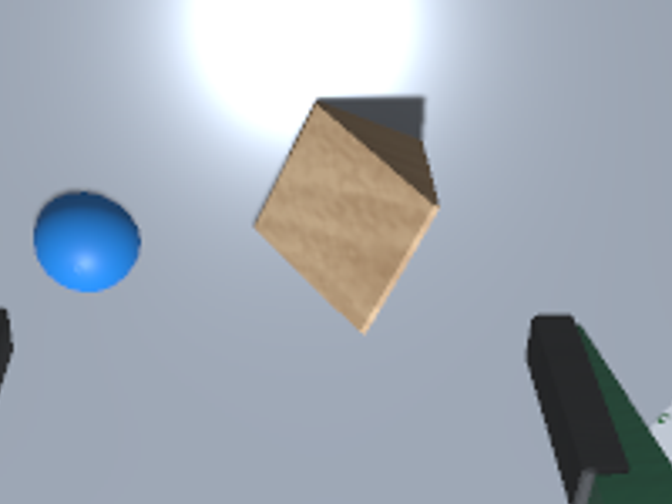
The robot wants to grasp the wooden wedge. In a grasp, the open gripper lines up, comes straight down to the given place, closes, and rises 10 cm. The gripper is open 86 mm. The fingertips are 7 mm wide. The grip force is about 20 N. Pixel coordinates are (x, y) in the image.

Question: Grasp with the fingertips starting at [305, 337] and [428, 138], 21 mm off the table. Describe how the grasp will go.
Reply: It's held firmly, and lifts cleanly.
